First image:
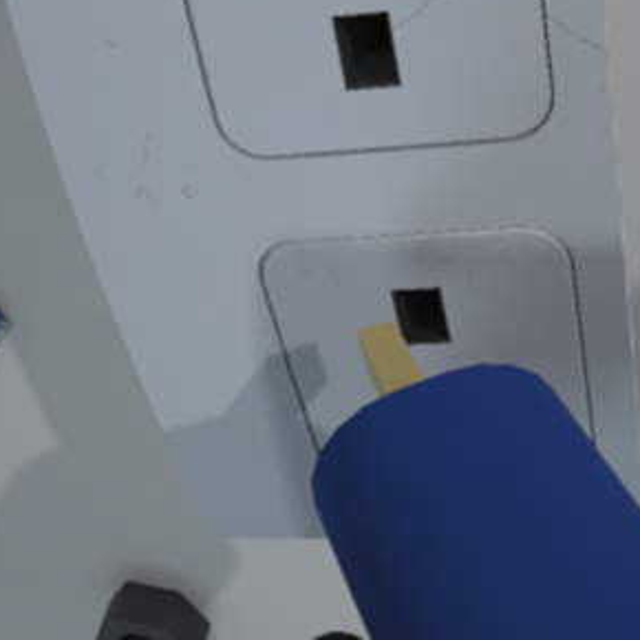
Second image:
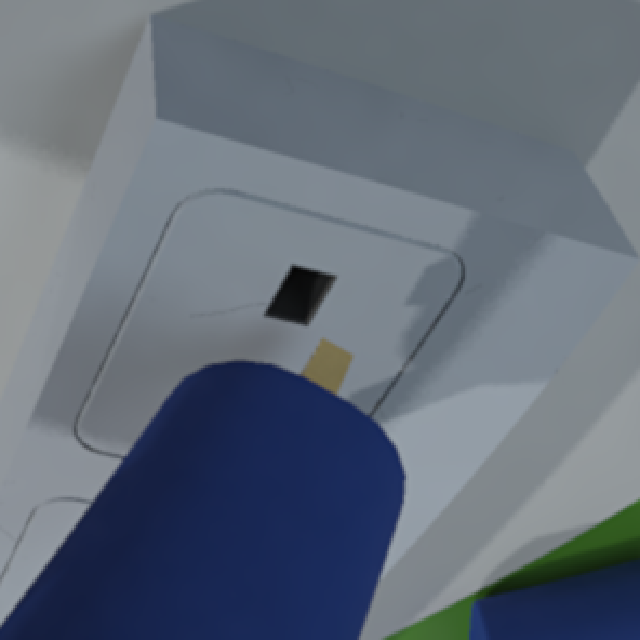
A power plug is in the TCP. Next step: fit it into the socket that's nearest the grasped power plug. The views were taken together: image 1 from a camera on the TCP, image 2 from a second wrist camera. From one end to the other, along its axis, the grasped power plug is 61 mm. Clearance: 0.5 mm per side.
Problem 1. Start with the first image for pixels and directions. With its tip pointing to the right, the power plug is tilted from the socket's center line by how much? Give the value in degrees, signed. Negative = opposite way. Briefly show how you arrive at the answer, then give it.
Tip at [397, 416]
30 mm back along its center line: [504, 614]
If it were straight, that would be at [357, 635]
The difference has a component of 142.3 px to the right
At about 10.86 px/mm, that's 142.3 / 10.86 = 13.1 mm
Its back end leans asin(13.1 / 30) = 26° that way, so its tip points to the left
Answer: -26
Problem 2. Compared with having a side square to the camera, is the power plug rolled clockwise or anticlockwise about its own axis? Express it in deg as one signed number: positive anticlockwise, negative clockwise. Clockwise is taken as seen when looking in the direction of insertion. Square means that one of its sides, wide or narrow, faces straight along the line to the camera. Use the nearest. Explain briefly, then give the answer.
Across its tip, its midline runs from [381, 422] to [414, 410]
Square to the camera, that would run from [382, 424] to [413, 409]
So it's rolled about 9° clockwise
Answer: -9
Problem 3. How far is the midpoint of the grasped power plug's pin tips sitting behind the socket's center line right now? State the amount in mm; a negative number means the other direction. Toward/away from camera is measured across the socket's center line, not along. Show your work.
The first image: tip at [397, 416], socket at [437, 388]
The second image: tip at [284, 429], socket at [261, 361]
Let g be the gap along the axis, d the offset away from the first image's camera, and s the offset to the right in the first image
s ≈ -4.0 mm
In the first image it looks 4.0 mm out along the axis: 0.68 g + 0.73 d + 0.02 s = 4.0
In the second image it looks 8.3 mm out along the axis: 0.72 g - 0.47 d - 0.51 s = 8.3
Solving: g = 7.7 mm, d = -1.6 mm
Answer: -1.6
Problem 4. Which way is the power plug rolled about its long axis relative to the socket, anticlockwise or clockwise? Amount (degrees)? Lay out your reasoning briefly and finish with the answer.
Across its tip, its midline runs from [381, 422] to [414, 410]
Matched to the socket, that would run from [381, 422] to [414, 410]
So it's rolled about 0°
Answer: 0°
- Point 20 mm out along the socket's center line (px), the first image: [418, 514]
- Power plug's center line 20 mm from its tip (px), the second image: [227, 539]
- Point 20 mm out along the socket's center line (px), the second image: [280, 494]
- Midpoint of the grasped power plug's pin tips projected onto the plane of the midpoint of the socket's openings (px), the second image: [277, 382]
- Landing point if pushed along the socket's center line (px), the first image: [406, 372]
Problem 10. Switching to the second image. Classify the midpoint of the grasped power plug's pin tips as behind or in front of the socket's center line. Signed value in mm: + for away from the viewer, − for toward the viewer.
4.1
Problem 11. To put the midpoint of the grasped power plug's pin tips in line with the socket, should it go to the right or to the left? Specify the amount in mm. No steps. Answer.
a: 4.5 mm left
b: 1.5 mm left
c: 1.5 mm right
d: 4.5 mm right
b
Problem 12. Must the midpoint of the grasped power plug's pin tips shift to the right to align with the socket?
No
